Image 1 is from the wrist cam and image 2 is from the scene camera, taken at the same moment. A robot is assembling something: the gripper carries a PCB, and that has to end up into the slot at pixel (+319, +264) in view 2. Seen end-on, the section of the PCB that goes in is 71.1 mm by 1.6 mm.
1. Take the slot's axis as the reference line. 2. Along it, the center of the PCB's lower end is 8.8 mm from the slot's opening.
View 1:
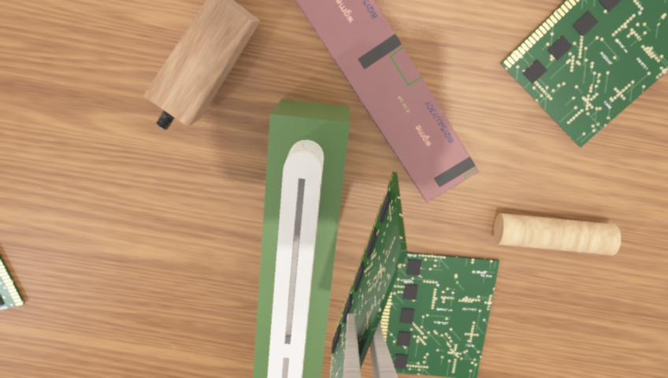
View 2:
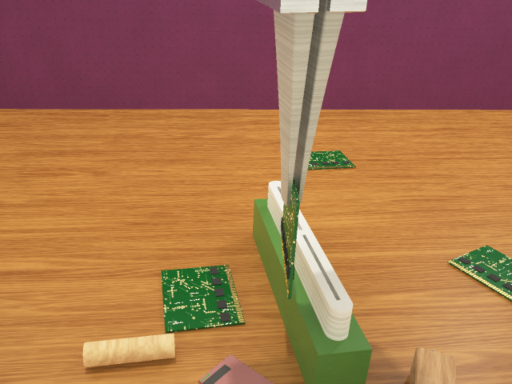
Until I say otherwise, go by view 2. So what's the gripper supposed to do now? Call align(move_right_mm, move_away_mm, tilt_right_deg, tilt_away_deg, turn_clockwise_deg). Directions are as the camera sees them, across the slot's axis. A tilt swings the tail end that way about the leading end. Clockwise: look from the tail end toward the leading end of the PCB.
align(20.7, 18.9, 0, -5, -11)
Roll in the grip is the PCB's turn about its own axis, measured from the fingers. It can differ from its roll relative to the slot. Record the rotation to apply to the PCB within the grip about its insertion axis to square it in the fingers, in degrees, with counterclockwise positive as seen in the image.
+16°
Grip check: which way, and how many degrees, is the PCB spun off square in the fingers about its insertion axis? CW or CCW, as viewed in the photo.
CW 16°
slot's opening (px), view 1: (294, 265)
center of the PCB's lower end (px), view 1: (363, 257)
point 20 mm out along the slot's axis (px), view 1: (288, 291)
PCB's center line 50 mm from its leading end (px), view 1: (361, 345)
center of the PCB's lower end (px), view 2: (285, 265)
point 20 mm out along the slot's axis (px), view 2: (322, 237)
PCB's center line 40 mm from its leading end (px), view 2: (290, 203)
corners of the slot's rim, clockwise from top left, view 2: (302, 235), (305, 234), (340, 299), (336, 299)
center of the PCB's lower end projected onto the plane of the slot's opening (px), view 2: (284, 277)
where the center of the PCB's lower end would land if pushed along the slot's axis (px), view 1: (363, 247)
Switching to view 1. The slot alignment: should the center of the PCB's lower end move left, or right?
left
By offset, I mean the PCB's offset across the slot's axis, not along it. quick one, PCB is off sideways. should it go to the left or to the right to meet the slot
to the left
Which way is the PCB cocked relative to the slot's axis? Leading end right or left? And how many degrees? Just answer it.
right, 2°
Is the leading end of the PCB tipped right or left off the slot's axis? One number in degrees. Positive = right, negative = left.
+2
